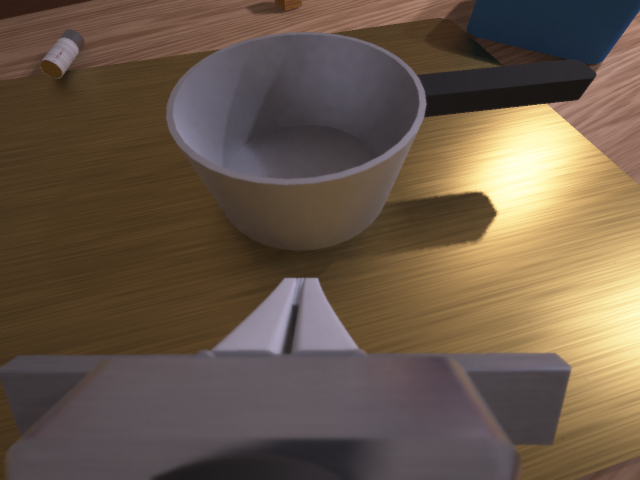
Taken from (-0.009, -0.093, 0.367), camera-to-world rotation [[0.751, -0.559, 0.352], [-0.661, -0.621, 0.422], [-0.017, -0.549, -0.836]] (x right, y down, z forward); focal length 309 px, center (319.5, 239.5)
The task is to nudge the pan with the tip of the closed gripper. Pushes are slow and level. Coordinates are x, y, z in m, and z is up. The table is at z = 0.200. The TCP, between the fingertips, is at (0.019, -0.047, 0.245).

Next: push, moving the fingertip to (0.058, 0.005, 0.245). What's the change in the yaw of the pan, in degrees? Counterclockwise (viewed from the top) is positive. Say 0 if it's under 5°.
0
